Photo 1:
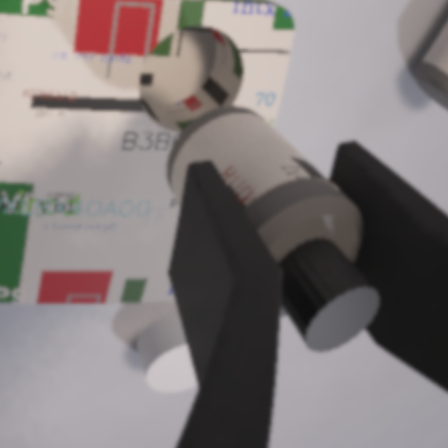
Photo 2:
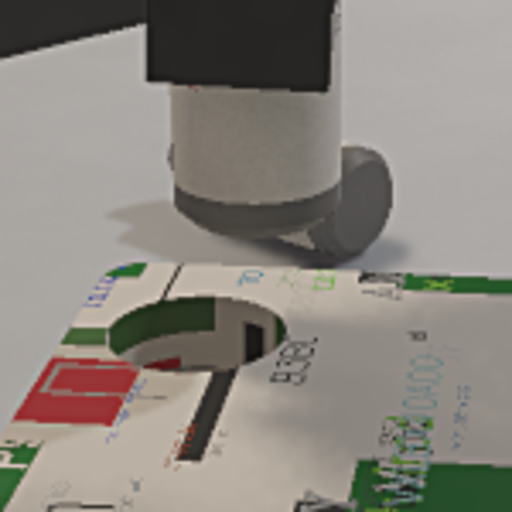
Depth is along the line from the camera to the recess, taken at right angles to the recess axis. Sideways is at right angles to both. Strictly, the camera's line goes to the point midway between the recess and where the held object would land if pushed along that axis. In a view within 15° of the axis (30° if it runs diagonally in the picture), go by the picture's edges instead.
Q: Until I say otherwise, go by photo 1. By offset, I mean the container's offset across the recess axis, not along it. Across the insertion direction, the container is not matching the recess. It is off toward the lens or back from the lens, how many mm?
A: Back from the lens, 6.5 mm.
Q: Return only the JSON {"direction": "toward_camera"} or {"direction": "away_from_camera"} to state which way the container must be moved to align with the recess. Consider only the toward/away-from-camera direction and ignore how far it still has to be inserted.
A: {"direction": "toward_camera"}
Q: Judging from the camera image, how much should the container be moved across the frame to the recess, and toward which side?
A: 6.1 mm toward the right
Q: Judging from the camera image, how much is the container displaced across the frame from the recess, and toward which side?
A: 6.1 mm toward the left
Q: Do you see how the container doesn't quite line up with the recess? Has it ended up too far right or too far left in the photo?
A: It's ended up too far left.
